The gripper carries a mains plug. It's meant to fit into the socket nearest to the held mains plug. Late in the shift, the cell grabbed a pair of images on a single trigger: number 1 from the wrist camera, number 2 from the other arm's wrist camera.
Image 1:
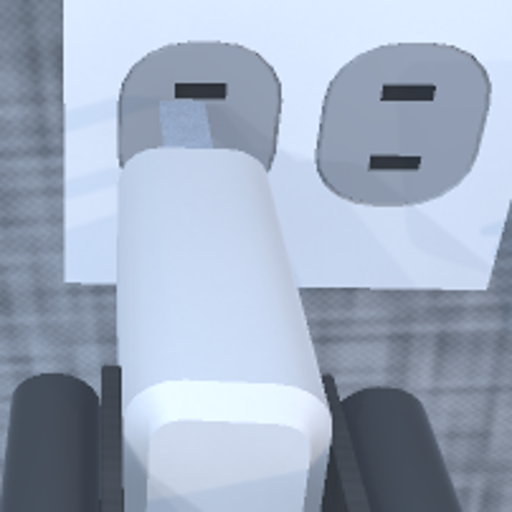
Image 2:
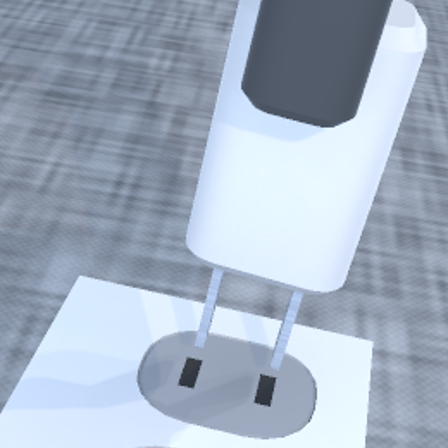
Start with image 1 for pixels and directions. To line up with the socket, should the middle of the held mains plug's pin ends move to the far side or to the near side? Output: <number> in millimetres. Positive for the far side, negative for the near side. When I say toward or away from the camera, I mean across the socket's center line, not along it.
+1.2
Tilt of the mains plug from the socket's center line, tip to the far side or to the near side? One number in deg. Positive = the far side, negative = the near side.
+4
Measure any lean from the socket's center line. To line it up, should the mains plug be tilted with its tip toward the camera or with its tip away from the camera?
Tilt it 4° with its tip toward the camera.
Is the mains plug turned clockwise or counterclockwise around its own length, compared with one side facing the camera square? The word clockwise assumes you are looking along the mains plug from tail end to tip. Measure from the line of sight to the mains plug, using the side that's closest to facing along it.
clockwise
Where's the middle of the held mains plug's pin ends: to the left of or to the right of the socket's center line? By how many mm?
3.0 mm left
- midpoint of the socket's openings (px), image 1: (198, 126)
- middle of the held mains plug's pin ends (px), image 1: (179, 142)
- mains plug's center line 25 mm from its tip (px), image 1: (193, 254)
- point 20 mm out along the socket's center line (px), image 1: (214, 216)
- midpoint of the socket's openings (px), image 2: (227, 381)
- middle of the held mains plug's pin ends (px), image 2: (238, 348)
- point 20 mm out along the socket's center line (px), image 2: (246, 282)
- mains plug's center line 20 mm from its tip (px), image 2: (267, 247)
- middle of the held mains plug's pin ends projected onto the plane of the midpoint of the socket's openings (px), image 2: (234, 370)
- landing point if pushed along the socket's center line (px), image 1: (176, 123)
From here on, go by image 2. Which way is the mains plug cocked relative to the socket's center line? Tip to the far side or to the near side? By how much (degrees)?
1 degree to the near side
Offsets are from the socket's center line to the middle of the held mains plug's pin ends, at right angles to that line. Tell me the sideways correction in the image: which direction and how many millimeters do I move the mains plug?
Left, 0.8 mm
